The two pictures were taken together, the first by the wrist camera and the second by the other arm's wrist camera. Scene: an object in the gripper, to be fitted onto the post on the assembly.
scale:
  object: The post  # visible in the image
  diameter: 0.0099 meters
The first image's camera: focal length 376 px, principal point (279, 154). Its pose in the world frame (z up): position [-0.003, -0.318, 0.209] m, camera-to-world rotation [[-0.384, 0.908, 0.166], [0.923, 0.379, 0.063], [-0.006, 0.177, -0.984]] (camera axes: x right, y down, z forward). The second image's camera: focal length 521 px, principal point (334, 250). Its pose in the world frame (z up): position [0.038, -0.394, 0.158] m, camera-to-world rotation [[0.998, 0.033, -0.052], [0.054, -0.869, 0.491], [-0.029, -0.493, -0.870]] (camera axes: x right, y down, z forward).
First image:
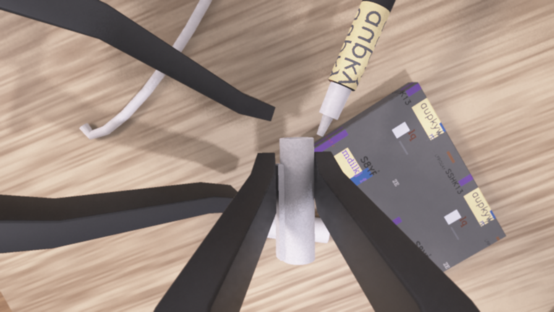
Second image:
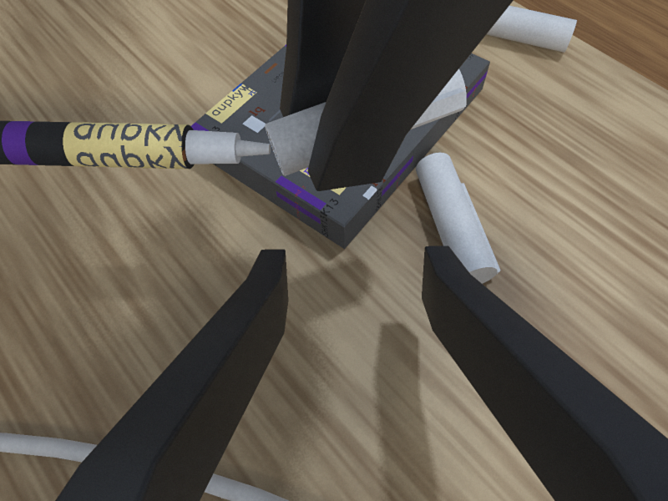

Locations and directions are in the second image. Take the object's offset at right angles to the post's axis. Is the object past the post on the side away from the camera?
No
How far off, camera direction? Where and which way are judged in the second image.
15 mm too close to the camera.
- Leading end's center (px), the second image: (274, 150)
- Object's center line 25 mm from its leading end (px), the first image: (297, 196)
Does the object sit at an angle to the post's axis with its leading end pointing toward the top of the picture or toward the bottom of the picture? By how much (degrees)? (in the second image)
21° down
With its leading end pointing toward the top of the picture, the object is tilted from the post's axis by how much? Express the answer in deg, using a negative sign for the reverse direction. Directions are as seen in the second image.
-21
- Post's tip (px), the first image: (319, 135)
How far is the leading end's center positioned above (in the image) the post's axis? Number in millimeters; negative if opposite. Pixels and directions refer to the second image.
0
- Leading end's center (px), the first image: (296, 138)
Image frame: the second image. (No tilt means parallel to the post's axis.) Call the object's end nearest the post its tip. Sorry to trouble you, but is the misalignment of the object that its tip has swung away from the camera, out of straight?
No
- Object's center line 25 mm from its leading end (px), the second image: (361, 118)
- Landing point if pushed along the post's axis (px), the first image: (300, 129)
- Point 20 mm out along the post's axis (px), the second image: (337, 150)
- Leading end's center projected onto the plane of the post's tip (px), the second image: (259, 150)
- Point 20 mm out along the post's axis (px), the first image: (302, 175)
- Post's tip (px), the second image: (269, 149)
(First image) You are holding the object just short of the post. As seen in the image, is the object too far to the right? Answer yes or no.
No
